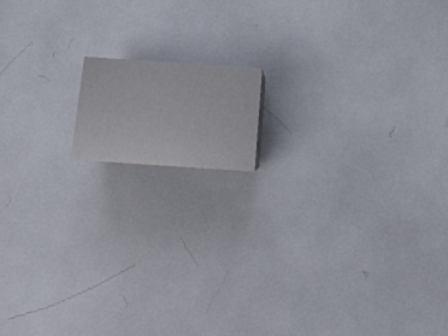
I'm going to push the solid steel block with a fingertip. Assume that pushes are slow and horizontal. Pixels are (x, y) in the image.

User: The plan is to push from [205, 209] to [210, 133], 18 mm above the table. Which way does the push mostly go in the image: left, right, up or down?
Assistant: up

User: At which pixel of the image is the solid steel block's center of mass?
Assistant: [177, 115]

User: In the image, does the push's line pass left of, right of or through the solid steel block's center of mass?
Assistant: Right of it

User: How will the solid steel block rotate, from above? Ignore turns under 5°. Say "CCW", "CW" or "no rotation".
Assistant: CCW
